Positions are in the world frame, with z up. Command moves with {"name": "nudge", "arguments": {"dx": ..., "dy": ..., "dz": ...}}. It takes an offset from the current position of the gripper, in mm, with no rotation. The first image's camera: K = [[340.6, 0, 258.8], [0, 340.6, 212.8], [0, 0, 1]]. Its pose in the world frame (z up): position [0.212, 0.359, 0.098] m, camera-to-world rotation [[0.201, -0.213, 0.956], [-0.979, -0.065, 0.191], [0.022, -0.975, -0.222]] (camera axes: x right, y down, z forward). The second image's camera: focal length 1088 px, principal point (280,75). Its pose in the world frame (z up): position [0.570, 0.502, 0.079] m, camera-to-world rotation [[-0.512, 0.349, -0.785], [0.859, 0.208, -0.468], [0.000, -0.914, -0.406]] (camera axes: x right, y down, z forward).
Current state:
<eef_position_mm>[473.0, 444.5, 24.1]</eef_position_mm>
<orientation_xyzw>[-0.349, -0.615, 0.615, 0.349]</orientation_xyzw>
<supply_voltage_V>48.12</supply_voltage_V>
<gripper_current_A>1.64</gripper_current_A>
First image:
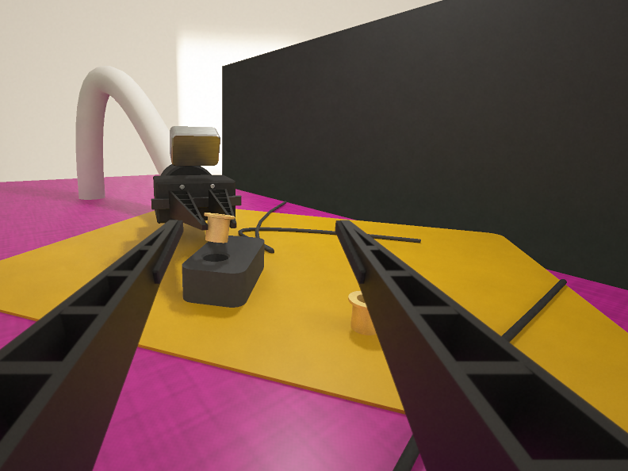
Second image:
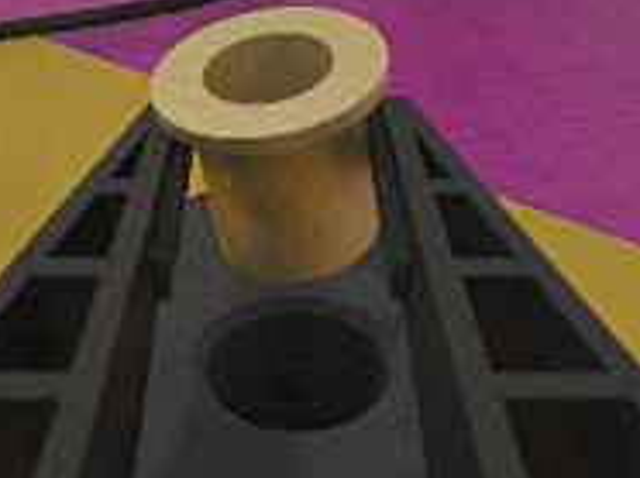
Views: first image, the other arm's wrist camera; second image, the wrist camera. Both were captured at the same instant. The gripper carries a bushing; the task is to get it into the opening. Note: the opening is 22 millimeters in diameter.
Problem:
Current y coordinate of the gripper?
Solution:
444.5
